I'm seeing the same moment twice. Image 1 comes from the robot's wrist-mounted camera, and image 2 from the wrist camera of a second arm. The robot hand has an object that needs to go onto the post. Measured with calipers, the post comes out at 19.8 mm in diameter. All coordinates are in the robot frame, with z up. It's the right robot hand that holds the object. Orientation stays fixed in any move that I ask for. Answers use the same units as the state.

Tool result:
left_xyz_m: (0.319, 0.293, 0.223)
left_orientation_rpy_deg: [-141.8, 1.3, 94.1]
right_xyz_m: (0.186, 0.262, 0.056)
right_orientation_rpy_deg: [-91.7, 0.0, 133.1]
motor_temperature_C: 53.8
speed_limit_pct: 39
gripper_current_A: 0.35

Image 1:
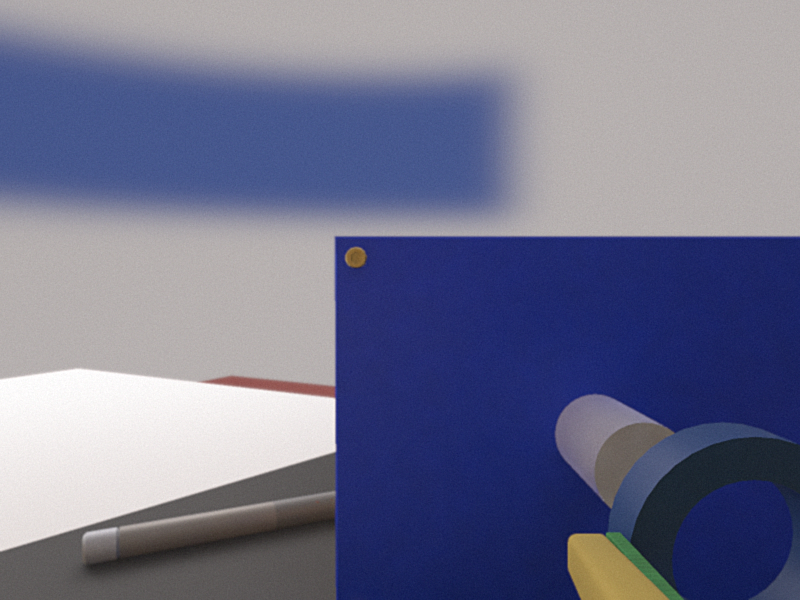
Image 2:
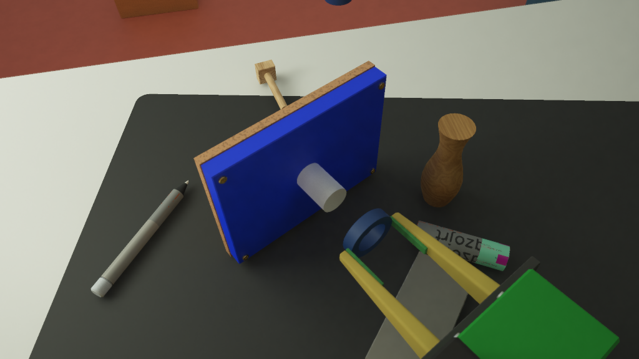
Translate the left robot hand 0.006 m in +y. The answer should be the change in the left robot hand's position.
(0.000, 0.006, 0.000)

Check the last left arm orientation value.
[-141.8, 1.3, 94.1]
